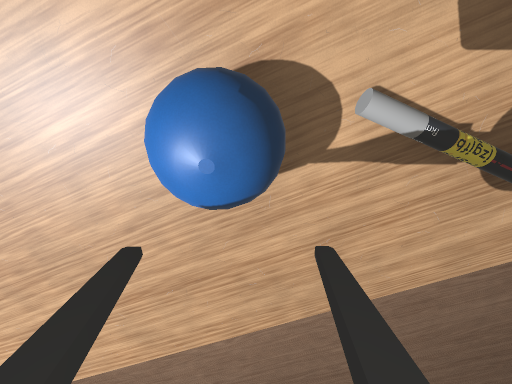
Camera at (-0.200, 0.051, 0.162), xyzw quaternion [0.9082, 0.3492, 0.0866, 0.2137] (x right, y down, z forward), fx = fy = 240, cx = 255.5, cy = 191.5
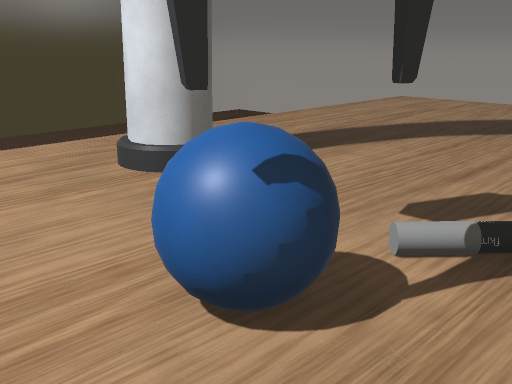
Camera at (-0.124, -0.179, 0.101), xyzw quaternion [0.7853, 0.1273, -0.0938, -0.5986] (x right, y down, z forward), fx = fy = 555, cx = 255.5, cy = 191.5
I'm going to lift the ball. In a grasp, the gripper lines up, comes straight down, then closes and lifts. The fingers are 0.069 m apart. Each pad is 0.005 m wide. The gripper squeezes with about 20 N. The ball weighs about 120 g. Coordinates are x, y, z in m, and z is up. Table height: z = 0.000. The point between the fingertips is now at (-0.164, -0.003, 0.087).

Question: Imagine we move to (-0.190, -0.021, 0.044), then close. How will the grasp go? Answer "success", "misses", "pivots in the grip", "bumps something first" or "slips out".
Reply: bumps something first
